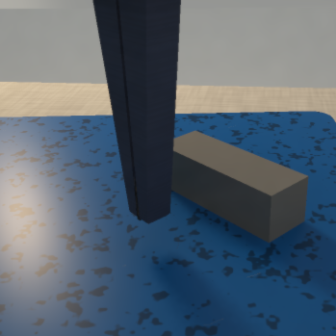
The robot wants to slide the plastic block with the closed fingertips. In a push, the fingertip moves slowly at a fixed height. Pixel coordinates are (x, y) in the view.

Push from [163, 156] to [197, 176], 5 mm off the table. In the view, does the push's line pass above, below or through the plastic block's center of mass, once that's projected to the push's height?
Through it

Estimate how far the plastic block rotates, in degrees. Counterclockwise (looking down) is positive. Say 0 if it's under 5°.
0
